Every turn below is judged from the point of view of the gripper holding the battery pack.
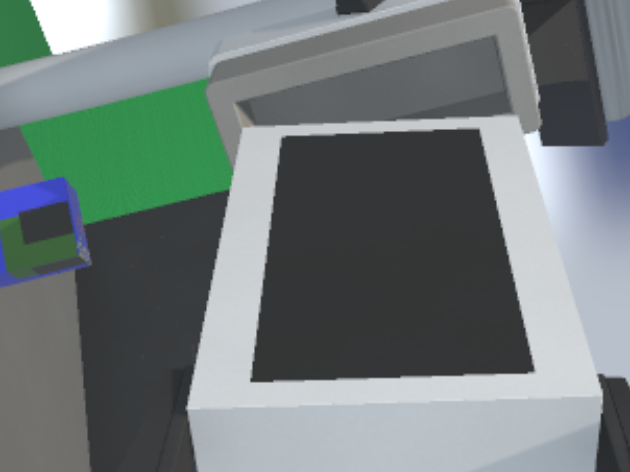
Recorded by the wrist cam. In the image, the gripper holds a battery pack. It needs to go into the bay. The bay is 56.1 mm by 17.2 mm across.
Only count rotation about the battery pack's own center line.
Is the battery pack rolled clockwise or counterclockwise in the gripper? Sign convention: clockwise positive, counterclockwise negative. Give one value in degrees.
-3

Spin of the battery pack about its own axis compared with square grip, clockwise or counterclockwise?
counterclockwise
